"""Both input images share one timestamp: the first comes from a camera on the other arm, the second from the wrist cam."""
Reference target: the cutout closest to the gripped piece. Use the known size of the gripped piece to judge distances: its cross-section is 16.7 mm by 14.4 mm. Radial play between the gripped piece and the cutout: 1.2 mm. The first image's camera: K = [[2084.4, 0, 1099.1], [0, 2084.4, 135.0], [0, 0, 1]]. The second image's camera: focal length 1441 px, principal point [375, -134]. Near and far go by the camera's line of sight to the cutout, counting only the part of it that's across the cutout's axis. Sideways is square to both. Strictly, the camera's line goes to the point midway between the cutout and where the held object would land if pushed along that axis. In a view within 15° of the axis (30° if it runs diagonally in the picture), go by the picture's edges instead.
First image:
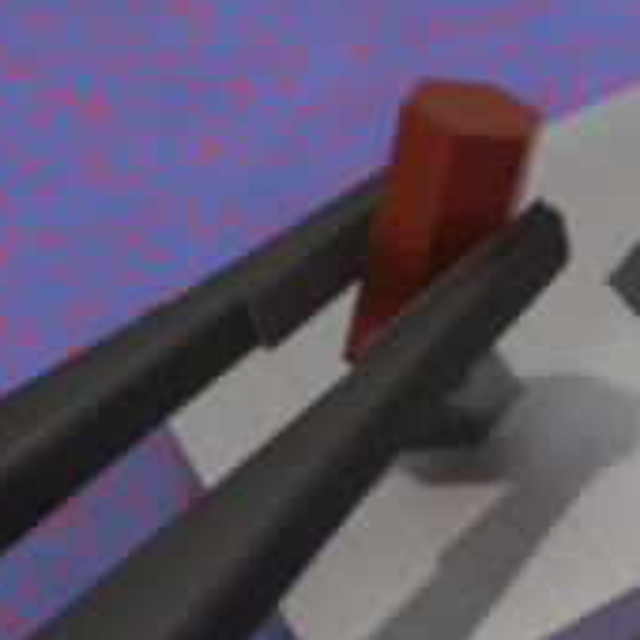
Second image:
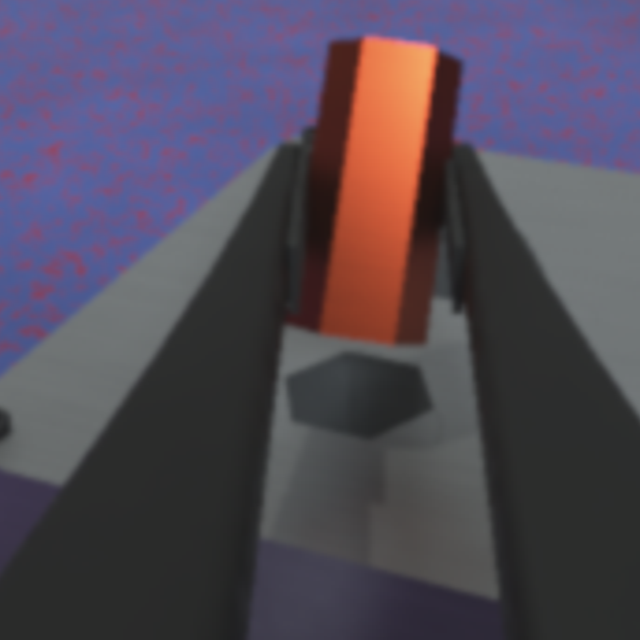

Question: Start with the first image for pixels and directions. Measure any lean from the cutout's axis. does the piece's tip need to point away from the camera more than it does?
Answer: yes
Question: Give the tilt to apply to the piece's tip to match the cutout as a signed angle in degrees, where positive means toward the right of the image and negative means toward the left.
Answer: +26°
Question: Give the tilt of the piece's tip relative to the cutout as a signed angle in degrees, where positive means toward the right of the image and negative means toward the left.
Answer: -26°
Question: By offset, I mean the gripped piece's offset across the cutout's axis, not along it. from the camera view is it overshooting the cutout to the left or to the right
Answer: to the left
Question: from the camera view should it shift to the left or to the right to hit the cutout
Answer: to the right
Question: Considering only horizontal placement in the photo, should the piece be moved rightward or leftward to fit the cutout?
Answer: It should be moved rightward.
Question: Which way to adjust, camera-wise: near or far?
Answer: Far.
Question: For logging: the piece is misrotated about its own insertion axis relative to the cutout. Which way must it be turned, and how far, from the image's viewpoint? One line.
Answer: clockwise 21 degrees
